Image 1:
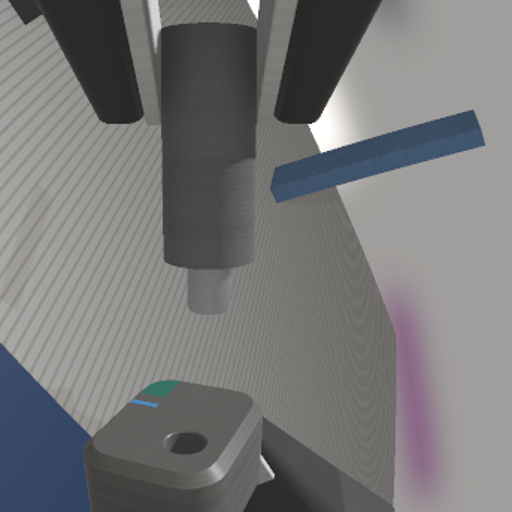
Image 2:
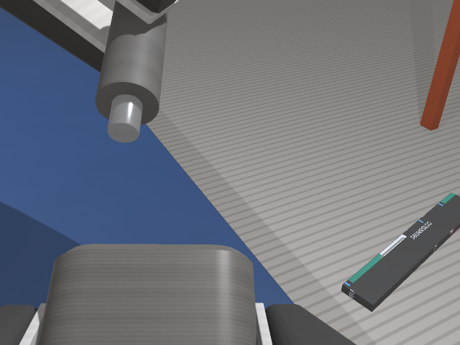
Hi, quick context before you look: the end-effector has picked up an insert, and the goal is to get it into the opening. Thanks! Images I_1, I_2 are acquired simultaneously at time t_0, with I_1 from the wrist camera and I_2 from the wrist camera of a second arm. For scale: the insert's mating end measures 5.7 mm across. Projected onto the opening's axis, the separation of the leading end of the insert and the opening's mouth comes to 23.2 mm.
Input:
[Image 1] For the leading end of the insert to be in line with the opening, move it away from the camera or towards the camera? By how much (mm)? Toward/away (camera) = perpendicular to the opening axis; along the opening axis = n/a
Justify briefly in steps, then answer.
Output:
Image 1: tip at (208, 308), opening at (185, 442)
Image 2: tip at (123, 133), opening at (120, 262)
Let g be the gap along the axis, d the offset away from image 1's camera, and s the offset to the right in image 1
s ≈ 3.6 mm
In image 1 it looks 17.8 mm out along the axis: 0.84 g + 0.54 d - 0.01 s = 17.8
In image 2 it looks -2.1 mm across the axis (right is positive): 0.97 d + 0.23 s = -2.1
Solving: g = 23.2 mm, d = -3.0 mm
Answer: 3.0 mm away
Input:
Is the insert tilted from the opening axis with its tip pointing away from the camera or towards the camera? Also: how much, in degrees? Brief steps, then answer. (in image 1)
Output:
If it were straight, the insert would be seen about 70° from end-on
It's seen about 71° from end-on
Its rear end leans 71 - 70 = 1° away from the camera, so its tip points towards the camera
Answer: 1° towards
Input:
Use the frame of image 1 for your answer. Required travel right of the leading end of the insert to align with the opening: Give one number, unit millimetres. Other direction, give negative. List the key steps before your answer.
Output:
Tip at (208, 308), opening at (185, 442)
Gap along the axis ≈ 23.2 mm
Pushed straight in, it lands at (209, 452)
Its miss has a component of 23.6 px right
Scale that way ≈ 6.52 px/mm
Offset = 23.6 / 6.52 = 3.6 mm
Answer: -3.6
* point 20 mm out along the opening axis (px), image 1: (182, 322)
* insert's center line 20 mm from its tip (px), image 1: (208, 158)
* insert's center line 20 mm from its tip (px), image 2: (134, 58)
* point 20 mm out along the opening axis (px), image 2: (132, 162)
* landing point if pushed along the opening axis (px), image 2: (107, 249)
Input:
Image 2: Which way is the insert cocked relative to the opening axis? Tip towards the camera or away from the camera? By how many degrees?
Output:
0°
